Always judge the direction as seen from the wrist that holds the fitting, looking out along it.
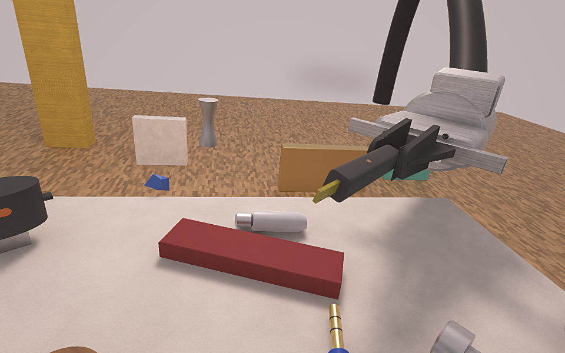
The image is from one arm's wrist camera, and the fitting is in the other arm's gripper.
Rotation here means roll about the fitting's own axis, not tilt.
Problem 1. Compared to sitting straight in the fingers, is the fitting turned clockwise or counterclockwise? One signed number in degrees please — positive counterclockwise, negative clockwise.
15

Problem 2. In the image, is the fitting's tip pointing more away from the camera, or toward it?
Toward
